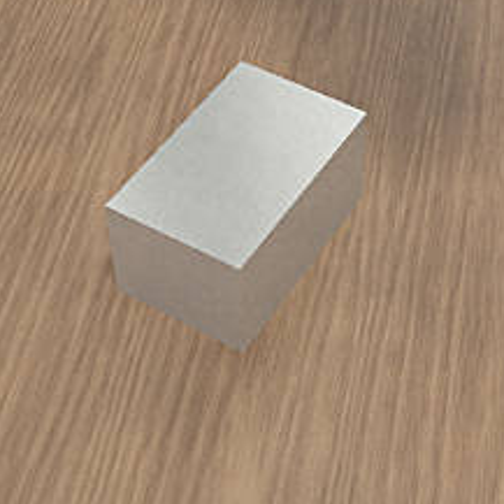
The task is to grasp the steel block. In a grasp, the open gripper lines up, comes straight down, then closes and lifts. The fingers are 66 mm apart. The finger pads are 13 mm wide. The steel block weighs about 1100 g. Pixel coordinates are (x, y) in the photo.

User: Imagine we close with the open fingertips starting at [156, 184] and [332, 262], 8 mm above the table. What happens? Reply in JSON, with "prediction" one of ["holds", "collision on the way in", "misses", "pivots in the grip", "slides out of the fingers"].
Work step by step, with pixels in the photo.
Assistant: Way in: clear.
The fingers overlap it by 32 mm from their tips.
Width at the pads: 46 mm
Once gripped, the pads press on it head-on.
Weight: about 1100 g
Center of mass: [242, 201], 2 mm horizontally from the middle of where it's gripped
The pads can hold that.
Answer: {"prediction": "holds"}
